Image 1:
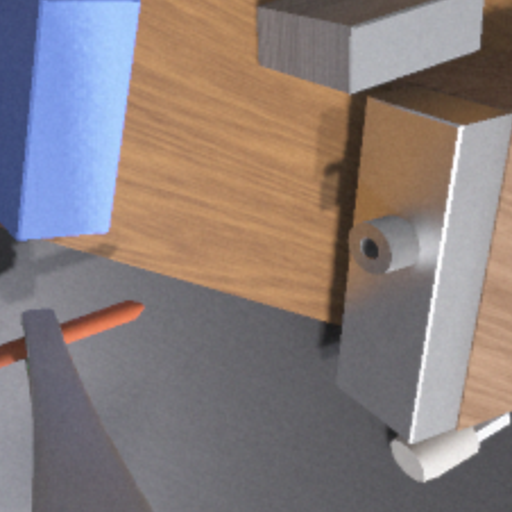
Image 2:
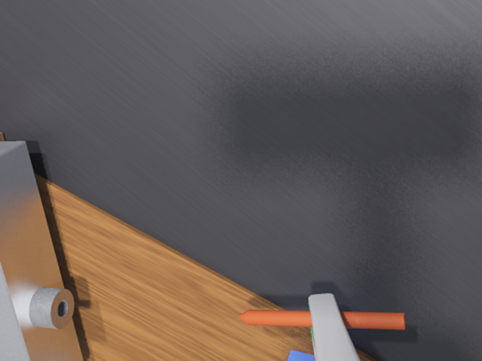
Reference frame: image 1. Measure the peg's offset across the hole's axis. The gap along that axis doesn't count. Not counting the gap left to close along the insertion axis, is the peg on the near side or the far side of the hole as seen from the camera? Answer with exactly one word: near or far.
far

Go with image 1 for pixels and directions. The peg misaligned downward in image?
No

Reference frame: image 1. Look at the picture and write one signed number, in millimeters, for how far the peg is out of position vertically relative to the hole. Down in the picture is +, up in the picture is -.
-2 mm

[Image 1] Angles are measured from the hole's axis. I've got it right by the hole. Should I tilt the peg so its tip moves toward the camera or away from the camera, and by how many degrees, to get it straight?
Tip away from the camera, 2°

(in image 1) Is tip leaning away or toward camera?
toward

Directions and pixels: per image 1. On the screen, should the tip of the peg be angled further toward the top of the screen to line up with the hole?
No

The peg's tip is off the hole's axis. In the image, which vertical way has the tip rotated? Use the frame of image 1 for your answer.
Up
